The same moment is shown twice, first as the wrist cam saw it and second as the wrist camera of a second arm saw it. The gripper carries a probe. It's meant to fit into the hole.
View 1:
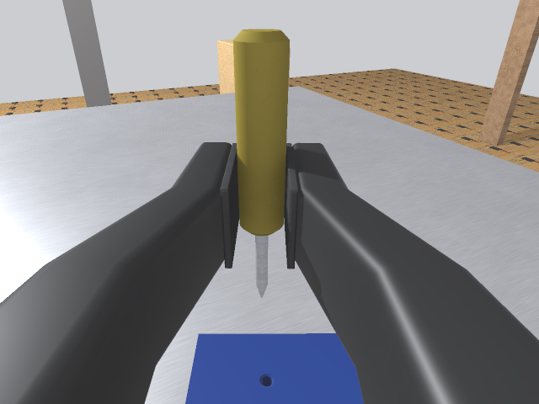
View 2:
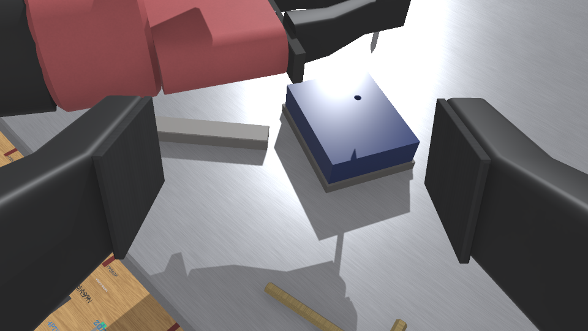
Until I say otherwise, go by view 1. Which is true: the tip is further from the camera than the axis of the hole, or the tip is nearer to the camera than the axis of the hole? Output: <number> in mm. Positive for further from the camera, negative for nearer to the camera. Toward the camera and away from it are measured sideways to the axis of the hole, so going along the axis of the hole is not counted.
3.7
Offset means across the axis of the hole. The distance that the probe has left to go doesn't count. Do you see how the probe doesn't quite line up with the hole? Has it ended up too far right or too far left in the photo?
It's ended up too far left.
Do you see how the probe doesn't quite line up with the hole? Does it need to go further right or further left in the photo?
It needs to go further right.
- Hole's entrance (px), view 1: (266, 380)
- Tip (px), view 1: (261, 297)
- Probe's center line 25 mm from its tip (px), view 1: (261, 233)
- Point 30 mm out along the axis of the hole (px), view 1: (267, 321)
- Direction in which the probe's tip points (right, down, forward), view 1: [0.00, 0.88, 0.47]
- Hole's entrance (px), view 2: (357, 97)
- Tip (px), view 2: (371, 53)
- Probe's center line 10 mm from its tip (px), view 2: (374, 40)
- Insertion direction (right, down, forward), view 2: [-0.08, 0.64, 0.77]
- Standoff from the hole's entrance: 36.8 mm
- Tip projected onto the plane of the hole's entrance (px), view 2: (361, 95)
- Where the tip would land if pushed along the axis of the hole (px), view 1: (261, 371)
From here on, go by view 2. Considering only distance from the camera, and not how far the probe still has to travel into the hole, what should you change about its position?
Move it closer to the camera
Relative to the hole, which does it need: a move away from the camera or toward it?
toward
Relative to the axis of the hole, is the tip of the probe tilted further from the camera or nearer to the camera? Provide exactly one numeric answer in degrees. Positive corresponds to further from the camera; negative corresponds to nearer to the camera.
0
